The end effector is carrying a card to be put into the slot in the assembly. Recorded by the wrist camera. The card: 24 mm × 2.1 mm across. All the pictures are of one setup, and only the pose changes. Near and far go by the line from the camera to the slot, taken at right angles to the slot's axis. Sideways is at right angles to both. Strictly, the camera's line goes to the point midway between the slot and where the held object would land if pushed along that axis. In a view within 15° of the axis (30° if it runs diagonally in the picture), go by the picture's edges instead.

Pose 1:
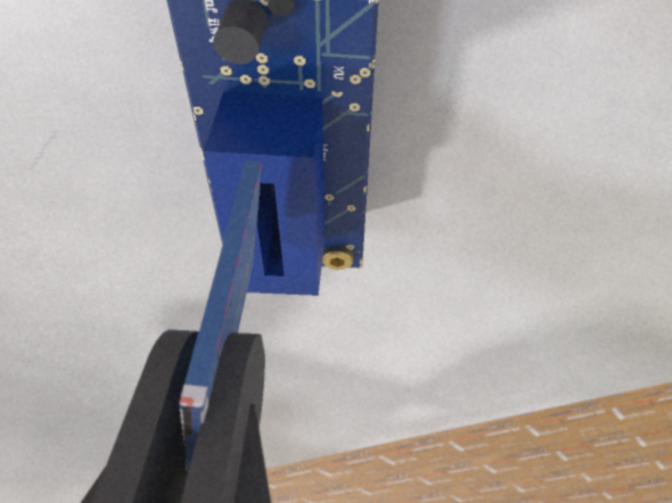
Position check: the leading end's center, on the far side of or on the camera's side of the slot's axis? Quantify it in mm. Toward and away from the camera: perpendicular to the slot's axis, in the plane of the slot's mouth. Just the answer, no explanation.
camera's side, 12.9 mm

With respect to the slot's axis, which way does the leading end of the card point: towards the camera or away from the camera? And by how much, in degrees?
0 degrees

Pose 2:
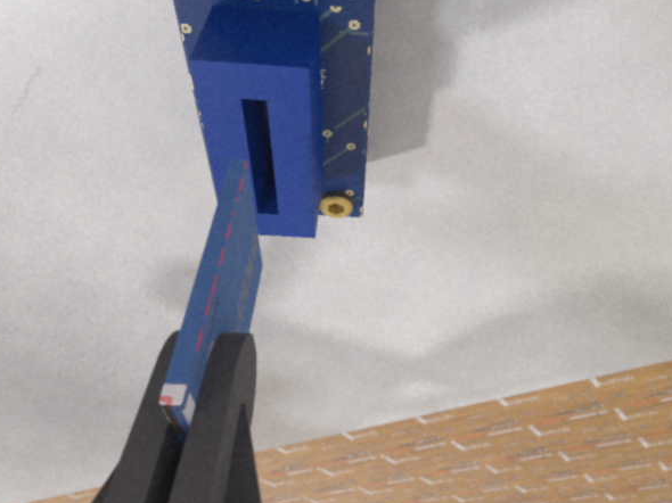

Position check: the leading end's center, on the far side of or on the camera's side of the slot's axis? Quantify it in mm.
0.0 mm

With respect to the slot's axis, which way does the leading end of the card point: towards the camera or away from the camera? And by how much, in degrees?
0 degrees

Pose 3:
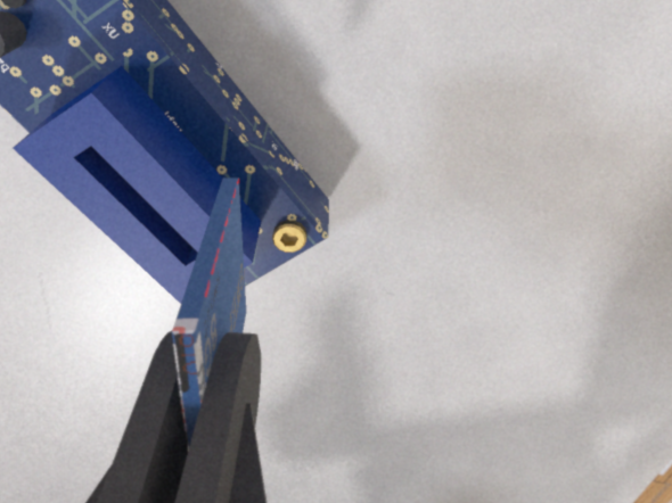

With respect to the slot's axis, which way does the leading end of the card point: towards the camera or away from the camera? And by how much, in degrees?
away, 1 degree

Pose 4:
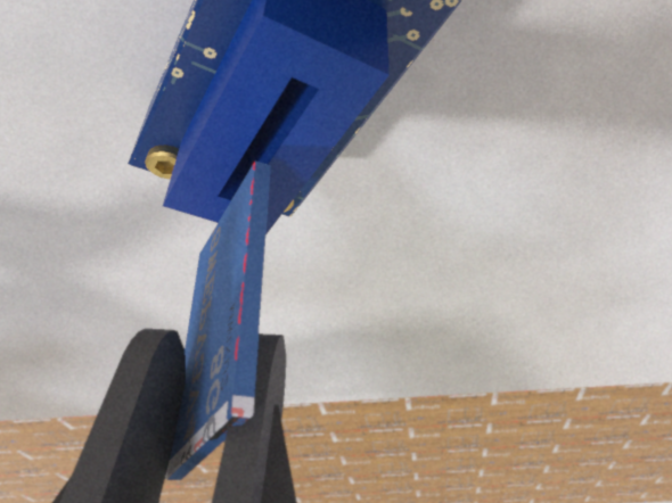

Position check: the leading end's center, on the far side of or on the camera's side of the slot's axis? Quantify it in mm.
far side, 11.5 mm

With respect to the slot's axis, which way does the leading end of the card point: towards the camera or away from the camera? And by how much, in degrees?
towards, 1 degree
